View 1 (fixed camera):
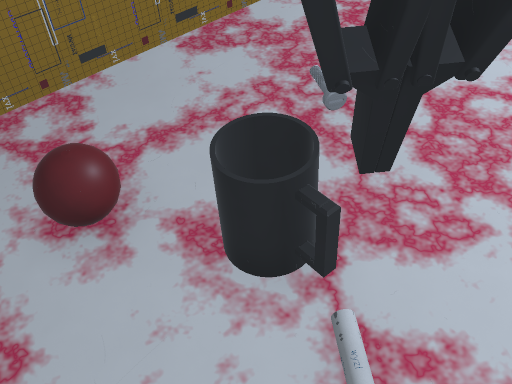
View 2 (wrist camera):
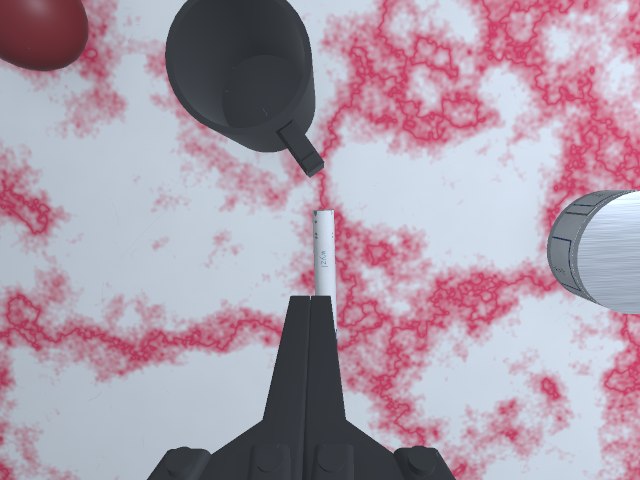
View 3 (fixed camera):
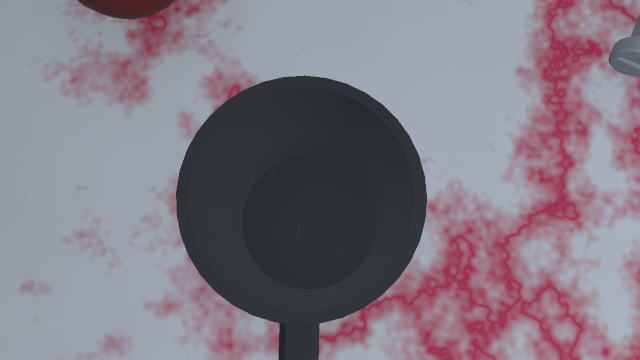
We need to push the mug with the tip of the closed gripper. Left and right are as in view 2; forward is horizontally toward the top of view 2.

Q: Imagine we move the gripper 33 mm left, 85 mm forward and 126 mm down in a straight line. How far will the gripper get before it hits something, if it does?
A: About 111 mm
